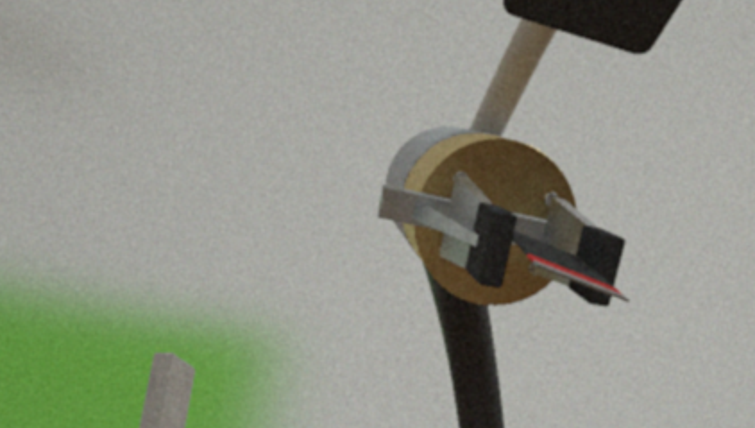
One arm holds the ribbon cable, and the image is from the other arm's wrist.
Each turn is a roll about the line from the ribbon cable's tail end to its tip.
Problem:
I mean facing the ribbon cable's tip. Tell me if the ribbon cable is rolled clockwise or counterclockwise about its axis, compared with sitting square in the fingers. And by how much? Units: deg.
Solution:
10° clockwise
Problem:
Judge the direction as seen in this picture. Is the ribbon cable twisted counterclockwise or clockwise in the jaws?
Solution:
clockwise
